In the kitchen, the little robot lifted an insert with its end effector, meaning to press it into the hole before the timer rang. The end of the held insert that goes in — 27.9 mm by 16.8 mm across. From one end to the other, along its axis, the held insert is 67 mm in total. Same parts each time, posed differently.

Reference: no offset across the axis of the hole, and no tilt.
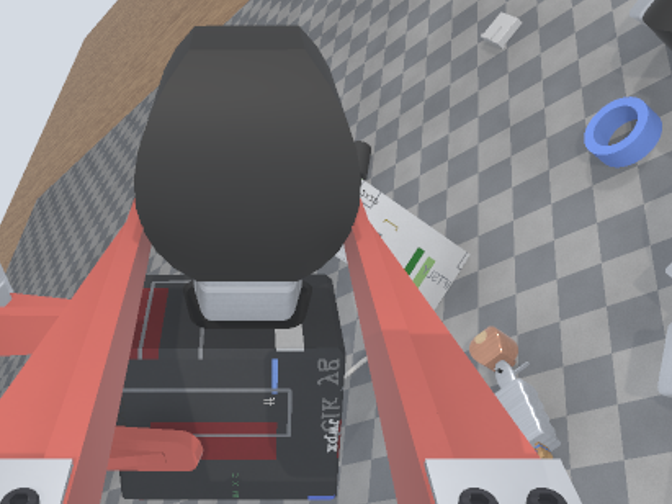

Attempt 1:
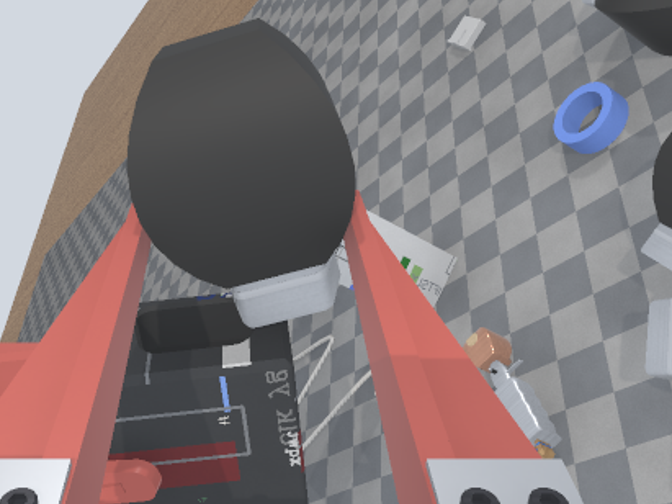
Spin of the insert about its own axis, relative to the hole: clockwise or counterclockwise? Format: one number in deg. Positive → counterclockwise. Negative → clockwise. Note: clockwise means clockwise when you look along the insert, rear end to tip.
-2

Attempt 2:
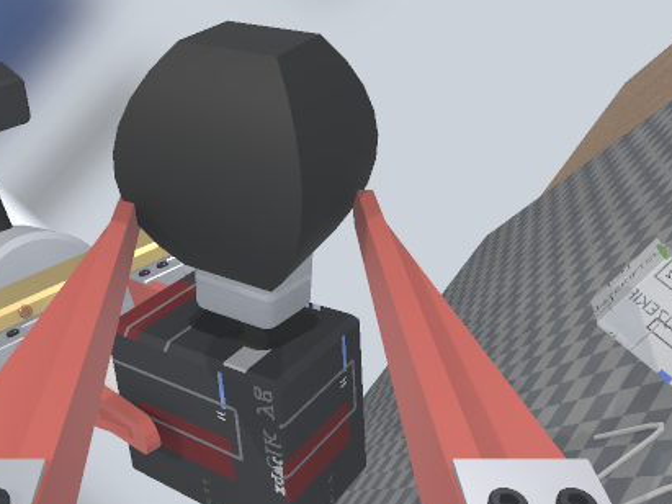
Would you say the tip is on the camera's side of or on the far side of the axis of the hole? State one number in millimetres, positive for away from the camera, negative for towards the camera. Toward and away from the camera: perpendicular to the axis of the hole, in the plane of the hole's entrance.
3.3
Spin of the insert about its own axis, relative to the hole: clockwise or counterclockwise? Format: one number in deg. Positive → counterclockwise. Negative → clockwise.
8

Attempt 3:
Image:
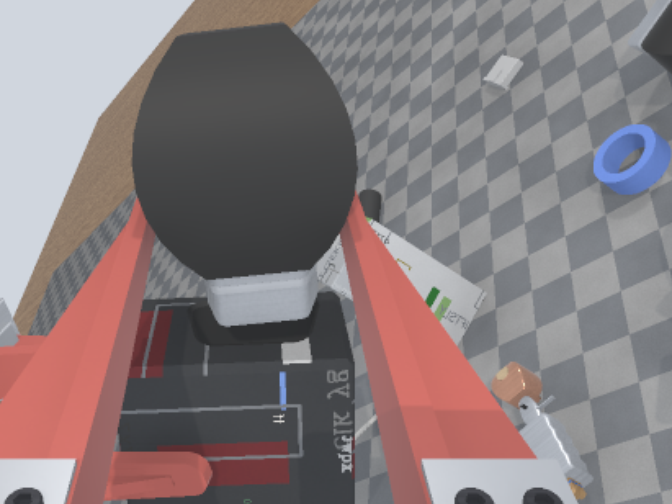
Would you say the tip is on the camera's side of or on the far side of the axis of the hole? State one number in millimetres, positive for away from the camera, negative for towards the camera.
-0.7
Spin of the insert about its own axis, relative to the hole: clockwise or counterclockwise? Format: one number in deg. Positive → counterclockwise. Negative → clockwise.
0

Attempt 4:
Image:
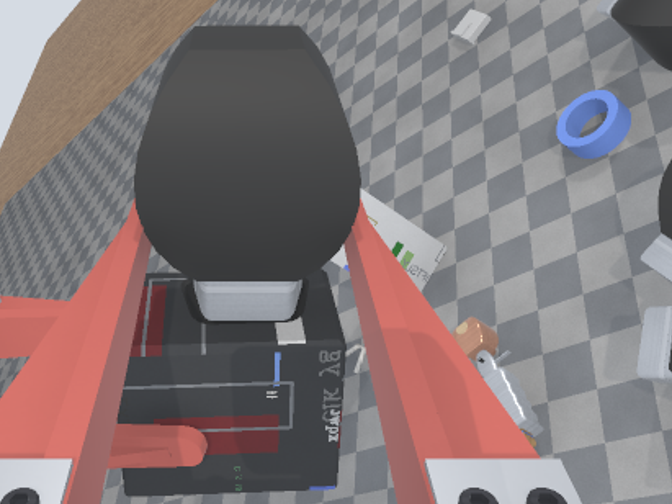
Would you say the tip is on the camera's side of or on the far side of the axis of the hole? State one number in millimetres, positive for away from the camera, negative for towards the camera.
-2.3
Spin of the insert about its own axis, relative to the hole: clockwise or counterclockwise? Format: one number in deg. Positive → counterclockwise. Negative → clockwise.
-3

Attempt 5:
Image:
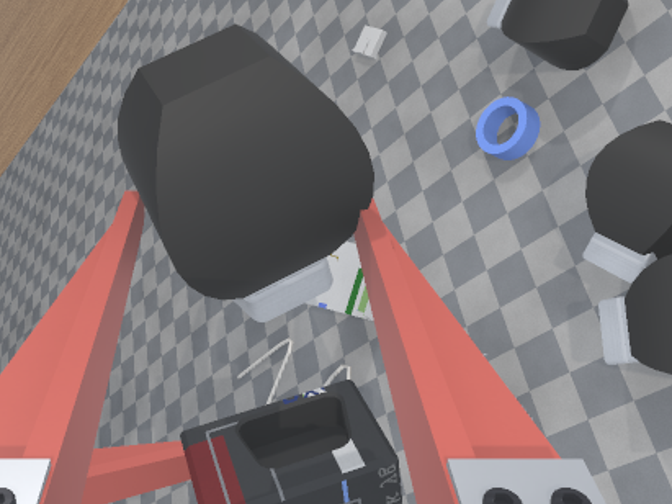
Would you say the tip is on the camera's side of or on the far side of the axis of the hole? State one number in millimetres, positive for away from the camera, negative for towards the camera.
0.8
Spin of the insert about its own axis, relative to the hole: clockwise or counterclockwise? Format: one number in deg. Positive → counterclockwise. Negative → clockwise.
4

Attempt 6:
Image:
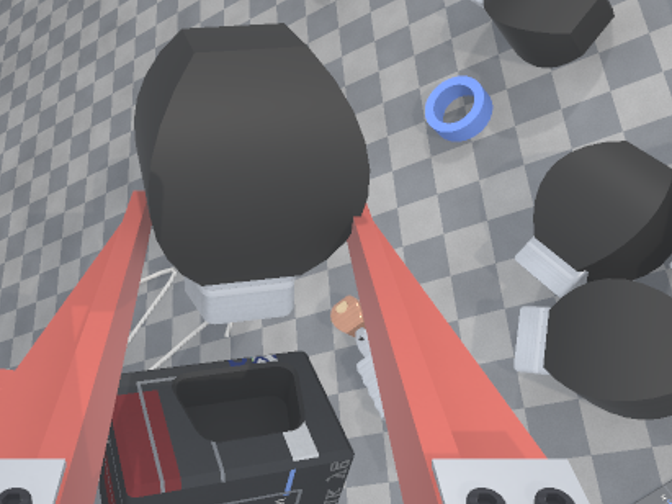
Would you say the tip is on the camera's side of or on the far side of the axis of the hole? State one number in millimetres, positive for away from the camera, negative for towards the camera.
14.9
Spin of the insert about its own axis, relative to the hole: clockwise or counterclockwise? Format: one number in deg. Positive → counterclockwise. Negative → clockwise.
-6
